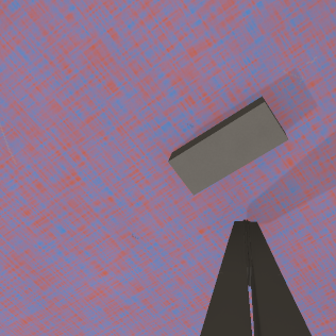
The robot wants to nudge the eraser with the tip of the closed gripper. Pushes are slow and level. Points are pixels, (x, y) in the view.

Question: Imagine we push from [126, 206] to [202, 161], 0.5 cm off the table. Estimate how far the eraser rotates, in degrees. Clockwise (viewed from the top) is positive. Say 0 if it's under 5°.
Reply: 0

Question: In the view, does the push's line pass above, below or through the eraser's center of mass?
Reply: Through it

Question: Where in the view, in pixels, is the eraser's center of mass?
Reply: [227, 146]

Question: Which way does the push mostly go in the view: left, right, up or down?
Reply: right
